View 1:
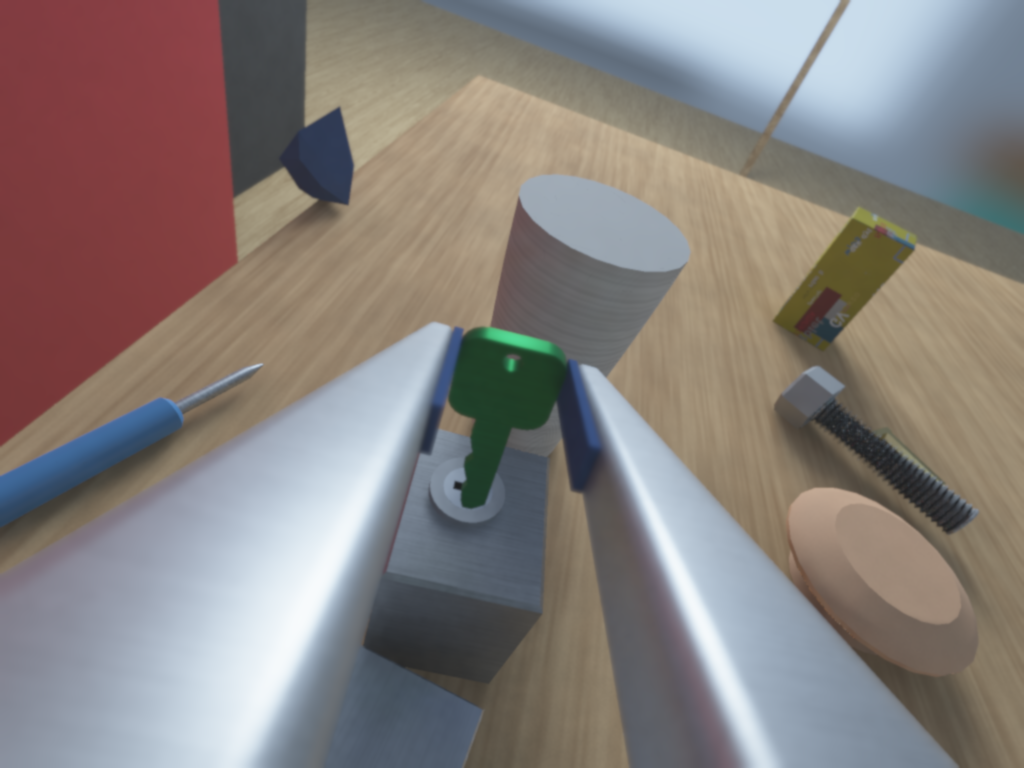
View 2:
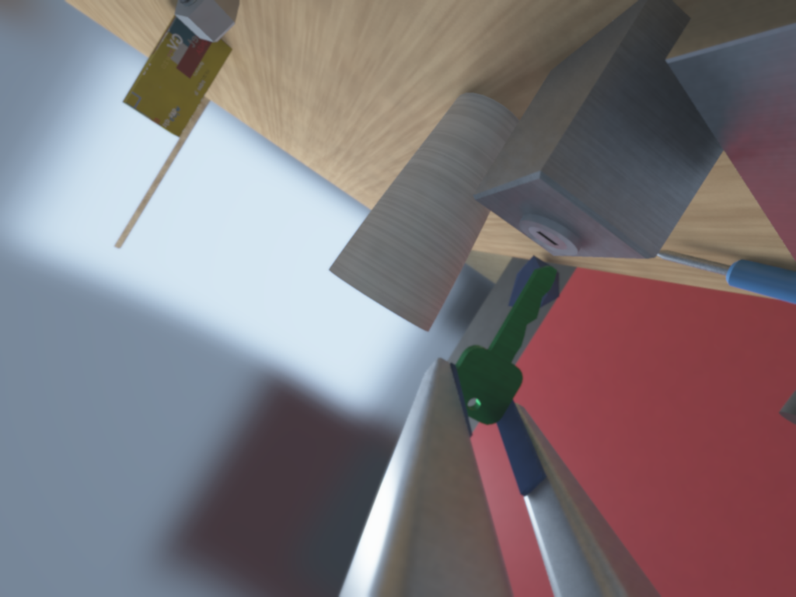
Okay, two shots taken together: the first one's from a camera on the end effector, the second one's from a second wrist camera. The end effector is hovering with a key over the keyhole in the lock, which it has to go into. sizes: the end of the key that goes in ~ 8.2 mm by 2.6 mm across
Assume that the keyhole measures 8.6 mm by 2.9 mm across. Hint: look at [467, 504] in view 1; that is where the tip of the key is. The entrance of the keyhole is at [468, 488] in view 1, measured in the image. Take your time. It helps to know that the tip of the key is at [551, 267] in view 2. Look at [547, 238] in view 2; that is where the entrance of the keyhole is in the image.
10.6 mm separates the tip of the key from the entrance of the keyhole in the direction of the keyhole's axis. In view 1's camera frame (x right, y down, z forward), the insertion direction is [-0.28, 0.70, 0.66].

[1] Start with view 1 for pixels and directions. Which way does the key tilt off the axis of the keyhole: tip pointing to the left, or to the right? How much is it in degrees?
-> right, 3°
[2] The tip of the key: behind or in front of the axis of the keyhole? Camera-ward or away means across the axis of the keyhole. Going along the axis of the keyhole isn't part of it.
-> in front
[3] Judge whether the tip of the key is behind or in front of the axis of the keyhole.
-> in front
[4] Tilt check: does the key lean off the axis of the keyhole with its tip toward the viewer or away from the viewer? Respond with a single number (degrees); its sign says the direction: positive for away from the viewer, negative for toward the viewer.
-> -1
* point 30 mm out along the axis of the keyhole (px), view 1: [495, 419]
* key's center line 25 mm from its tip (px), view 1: [487, 439]
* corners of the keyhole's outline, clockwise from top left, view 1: [454, 480], [483, 487], [482, 496], [452, 488]
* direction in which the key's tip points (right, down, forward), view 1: [-0.24, 0.72, 0.65]
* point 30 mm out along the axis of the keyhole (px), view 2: [500, 313]
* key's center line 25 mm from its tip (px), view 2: [510, 336]
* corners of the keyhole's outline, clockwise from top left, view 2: [535, 231], [540, 231], [559, 245], [554, 245]
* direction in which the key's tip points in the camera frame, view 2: [0.50, -0.87, -0.05]
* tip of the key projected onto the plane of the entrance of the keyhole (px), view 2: [570, 238]
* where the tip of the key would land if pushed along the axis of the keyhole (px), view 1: [458, 526]
